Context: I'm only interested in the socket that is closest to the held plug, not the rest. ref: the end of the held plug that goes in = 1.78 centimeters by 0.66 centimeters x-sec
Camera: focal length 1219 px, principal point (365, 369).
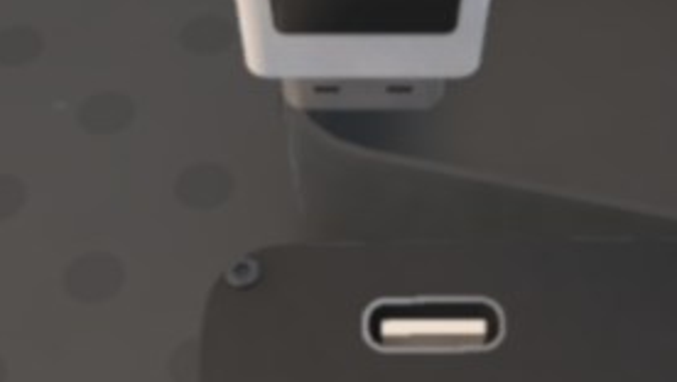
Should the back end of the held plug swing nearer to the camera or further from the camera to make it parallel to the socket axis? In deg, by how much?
further, 6.3°

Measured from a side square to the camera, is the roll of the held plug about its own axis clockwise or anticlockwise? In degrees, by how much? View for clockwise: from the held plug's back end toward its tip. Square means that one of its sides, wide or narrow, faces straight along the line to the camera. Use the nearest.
clockwise, 0.2°

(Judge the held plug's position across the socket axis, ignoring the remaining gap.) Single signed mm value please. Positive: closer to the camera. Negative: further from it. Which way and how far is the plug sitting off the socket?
-8.8

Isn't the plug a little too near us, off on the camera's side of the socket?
No
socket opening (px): (433, 324)
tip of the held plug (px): (363, 85)
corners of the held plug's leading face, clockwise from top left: (284, 60), (442, 60), (443, 110), (283, 110)
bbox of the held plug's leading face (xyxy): [283, 60, 443, 110]
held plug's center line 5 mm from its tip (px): (363, 59)
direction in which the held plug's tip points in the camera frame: [0.00, 0.33, 0.94]
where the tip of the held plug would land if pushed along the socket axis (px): (371, 270)
